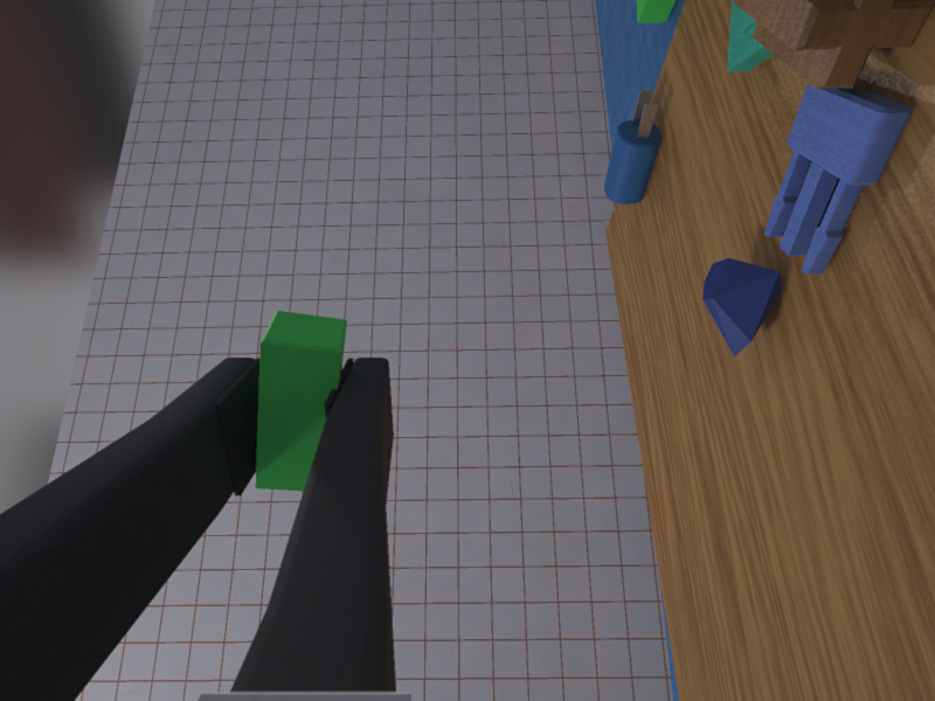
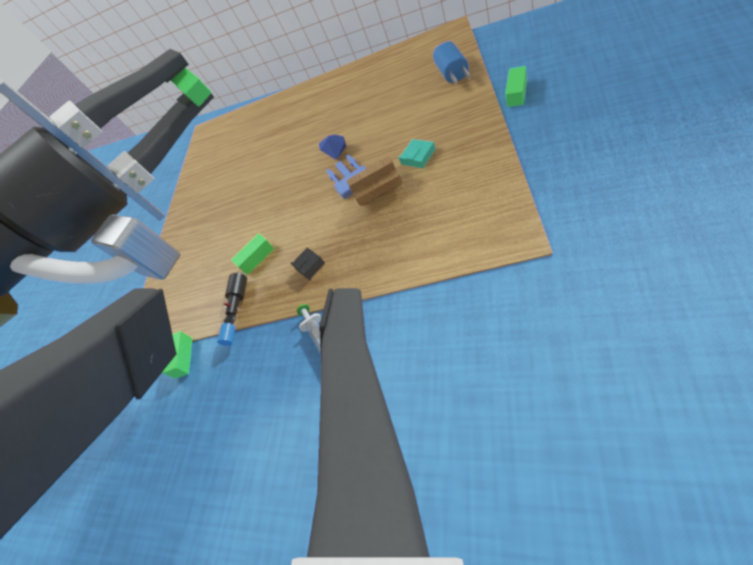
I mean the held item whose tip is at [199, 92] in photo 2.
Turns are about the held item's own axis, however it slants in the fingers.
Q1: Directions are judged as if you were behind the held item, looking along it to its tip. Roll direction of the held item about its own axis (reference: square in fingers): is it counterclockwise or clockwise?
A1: clockwise
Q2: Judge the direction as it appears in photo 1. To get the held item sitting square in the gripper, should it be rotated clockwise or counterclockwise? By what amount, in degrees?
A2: 7.8° clockwise
